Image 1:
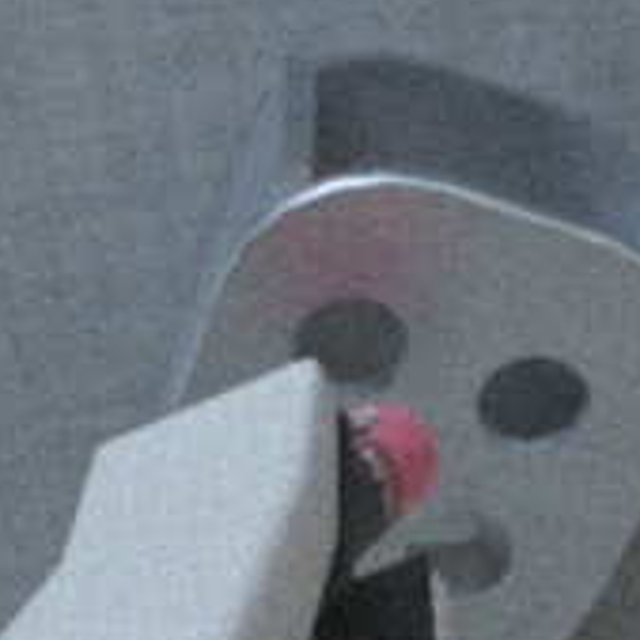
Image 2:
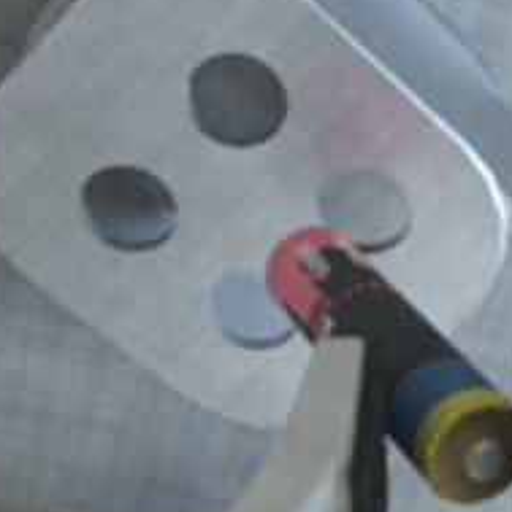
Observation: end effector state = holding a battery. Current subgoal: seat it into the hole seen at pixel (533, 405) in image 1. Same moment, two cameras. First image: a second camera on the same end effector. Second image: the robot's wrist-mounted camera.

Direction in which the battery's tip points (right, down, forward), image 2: [-0.43, -0.47, 0.77]

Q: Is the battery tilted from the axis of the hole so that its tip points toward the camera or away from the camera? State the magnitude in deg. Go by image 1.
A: 23 degrees away

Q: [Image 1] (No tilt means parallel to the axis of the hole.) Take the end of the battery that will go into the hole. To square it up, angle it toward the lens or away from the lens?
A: Toward the lens
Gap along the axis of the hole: 12 mm
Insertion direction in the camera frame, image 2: [0.00, -0.60, 0.80]
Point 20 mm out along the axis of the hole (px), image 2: x=233, y=405

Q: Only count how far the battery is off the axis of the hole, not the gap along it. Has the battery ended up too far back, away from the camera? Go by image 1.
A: No
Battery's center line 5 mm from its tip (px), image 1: x=368, y=468
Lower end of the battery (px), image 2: x=309, y=269
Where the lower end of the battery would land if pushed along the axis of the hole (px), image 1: x=378, y=388
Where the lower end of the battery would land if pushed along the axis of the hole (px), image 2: x=319, y=215

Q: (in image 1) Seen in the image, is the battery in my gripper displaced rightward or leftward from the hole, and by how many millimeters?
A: Leftward, 15 mm
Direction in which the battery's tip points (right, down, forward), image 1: [0.27, -0.26, 0.93]
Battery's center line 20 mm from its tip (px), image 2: x=378, y=344
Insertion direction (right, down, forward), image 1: [0.00, -0.60, 0.80]
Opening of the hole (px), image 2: x=254, y=311
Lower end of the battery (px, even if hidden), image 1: x=381, y=457

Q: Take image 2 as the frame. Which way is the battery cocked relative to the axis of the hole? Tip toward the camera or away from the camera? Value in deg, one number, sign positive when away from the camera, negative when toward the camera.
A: 12

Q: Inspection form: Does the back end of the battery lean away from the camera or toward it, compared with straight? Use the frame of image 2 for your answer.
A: The back end leans 12° toward the camera.
